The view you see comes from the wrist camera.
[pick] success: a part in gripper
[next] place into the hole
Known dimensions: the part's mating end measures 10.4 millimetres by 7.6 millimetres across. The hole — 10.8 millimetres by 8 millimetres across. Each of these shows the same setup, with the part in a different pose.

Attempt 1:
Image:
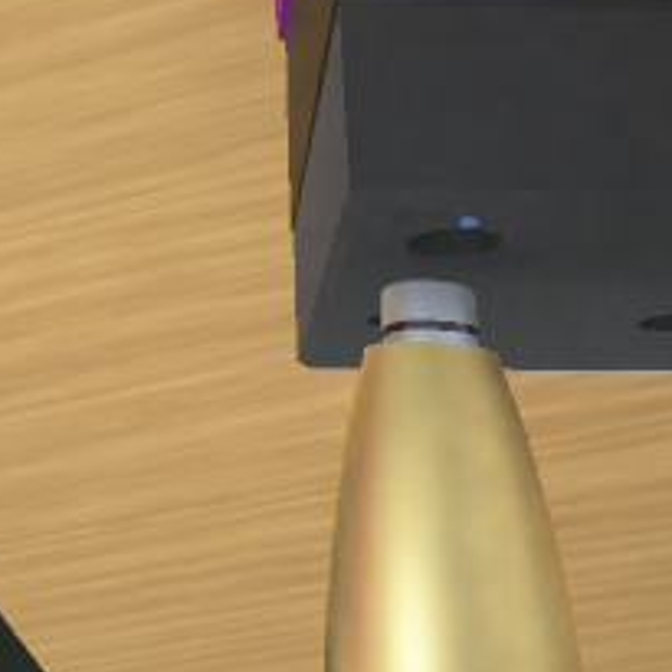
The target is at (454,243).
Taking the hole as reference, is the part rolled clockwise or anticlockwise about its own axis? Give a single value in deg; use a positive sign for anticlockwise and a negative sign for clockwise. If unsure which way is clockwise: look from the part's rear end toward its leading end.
-8
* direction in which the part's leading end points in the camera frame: [0.03, -0.87, 0.49]
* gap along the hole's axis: 4.2 mm

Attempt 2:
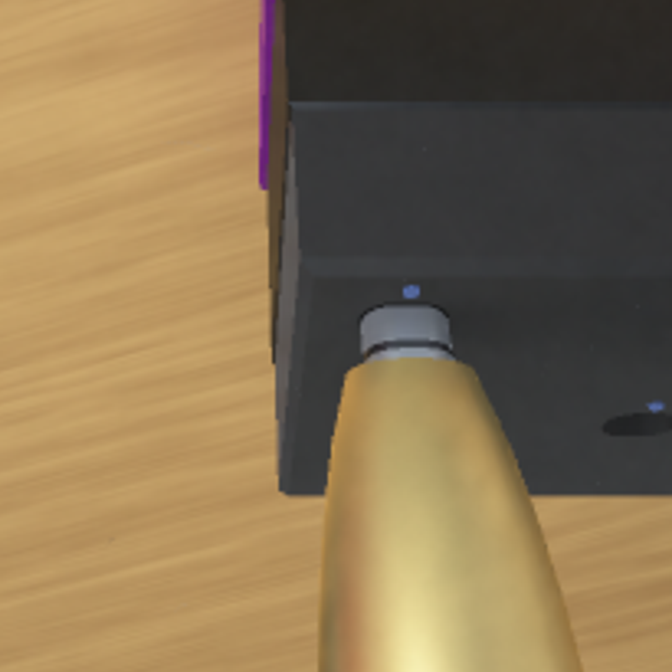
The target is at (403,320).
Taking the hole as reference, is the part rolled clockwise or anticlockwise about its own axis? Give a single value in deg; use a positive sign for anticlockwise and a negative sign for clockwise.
0
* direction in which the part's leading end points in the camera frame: [0.00, -0.75, 0.67]
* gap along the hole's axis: 0.2 mm

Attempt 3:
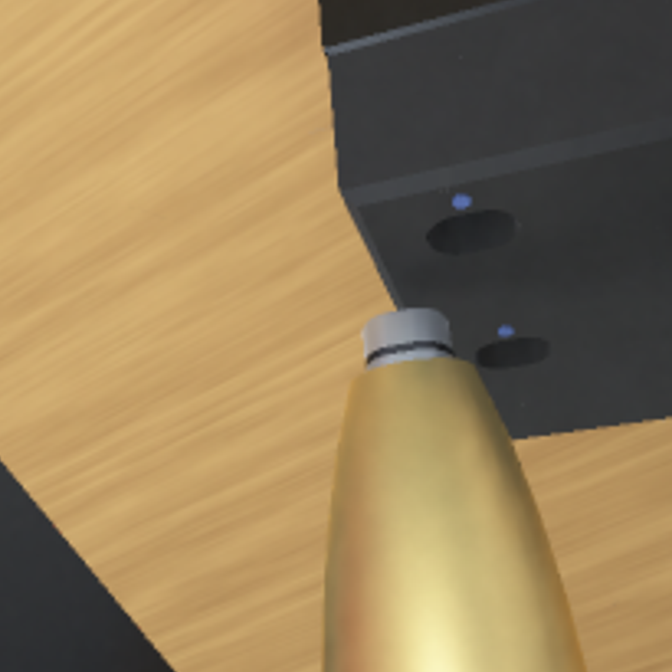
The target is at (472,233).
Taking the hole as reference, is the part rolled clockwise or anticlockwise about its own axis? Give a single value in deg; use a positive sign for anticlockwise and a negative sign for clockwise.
1
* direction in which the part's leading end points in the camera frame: [0.01, -0.73, 0.68]
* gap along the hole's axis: 6.4 mm

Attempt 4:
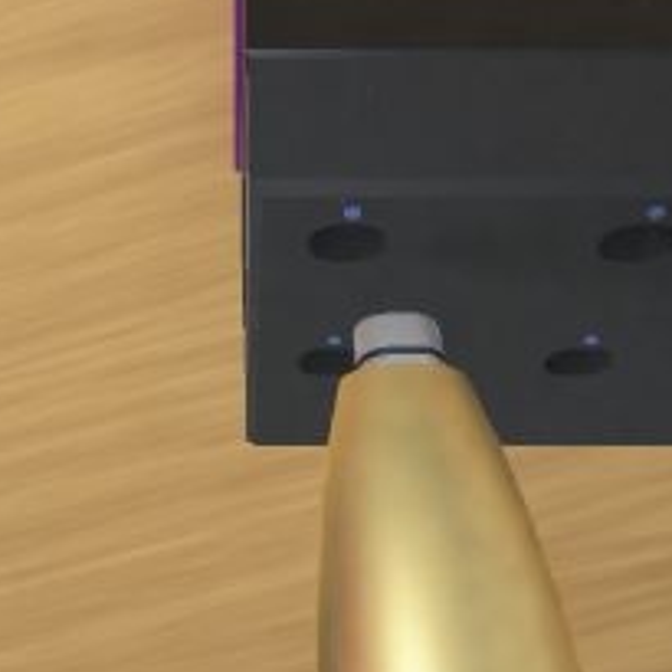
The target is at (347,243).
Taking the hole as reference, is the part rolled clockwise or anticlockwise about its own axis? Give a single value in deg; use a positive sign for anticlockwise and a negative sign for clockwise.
0
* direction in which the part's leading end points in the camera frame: [-0.02, -0.71, 0.70]
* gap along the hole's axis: 12.7 mm

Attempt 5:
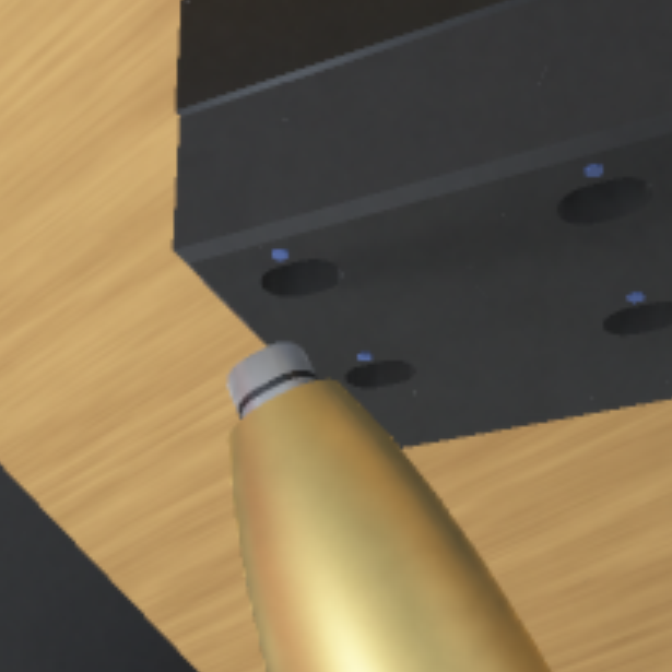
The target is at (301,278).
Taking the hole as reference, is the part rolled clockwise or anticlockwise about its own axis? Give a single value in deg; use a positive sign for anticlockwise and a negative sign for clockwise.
-8
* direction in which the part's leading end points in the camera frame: [-0.33, -0.59, 0.74]
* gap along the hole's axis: 11.2 mm

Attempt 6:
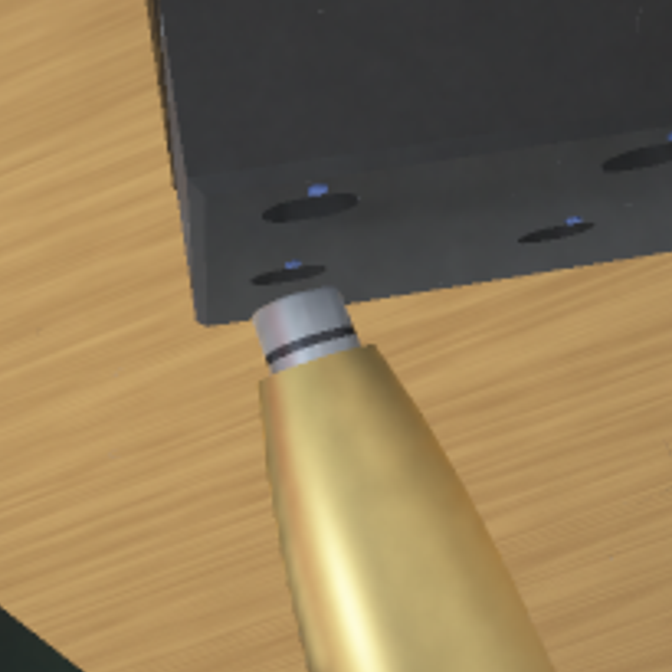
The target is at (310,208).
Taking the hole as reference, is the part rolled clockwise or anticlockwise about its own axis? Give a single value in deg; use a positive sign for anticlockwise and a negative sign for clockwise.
-28
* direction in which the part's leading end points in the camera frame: [-0.33, -0.87, 0.37]
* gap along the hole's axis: 8.7 mm

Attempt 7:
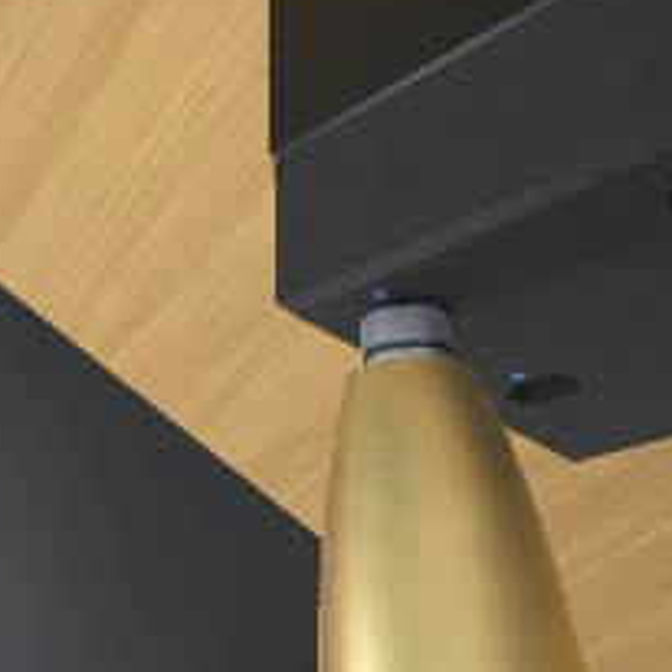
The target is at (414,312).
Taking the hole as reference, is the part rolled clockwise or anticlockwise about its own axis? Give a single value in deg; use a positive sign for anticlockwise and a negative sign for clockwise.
-37
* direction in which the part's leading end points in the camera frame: [0.00, -0.75, 0.67]
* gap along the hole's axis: 2.3 mm

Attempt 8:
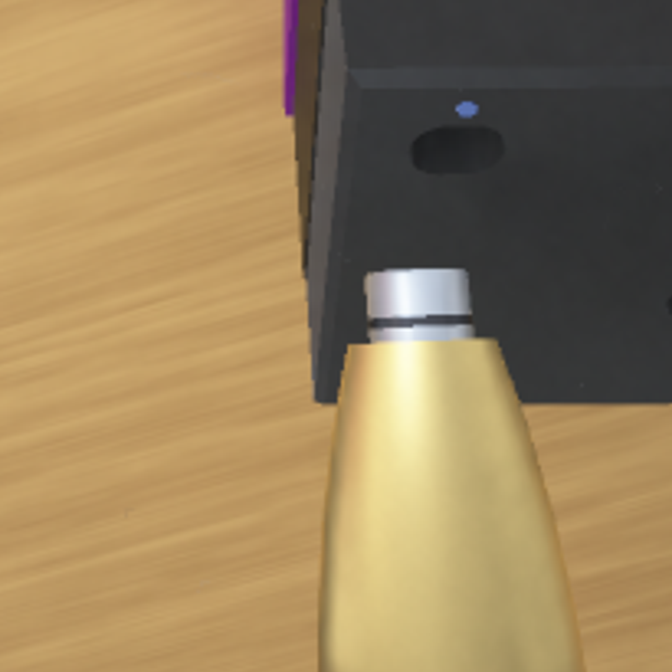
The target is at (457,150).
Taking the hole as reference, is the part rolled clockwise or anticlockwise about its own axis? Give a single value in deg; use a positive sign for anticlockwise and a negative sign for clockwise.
-1
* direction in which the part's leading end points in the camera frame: [-0.04, -0.96, 0.26]
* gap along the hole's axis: 14.4 mm
